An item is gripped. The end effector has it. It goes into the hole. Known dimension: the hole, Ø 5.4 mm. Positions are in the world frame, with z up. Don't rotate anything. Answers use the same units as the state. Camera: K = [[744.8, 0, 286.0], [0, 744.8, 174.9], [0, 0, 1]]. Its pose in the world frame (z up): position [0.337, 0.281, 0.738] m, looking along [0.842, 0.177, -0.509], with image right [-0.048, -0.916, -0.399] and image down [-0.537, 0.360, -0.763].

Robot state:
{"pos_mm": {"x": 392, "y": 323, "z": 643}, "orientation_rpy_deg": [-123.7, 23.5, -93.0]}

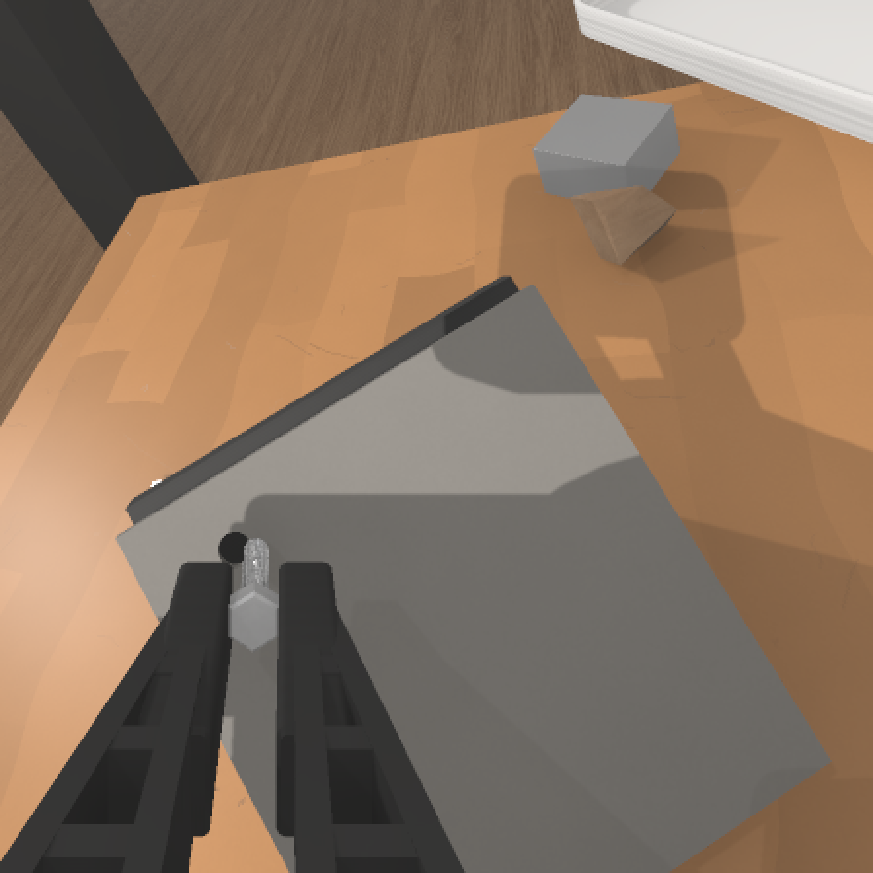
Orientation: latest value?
[-123.7, 23.5, -93.0]
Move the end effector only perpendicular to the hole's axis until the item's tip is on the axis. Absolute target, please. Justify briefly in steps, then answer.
Now at {"x": 392, "y": 323, "z": 643}
Move by {"x": 0, "y": 3, "z": 1}
x: 392 + 0 = 392
y: 323 + 3 = 326
z: 643 + 1 = 644
=> {"x": 392, "y": 326, "z": 644}
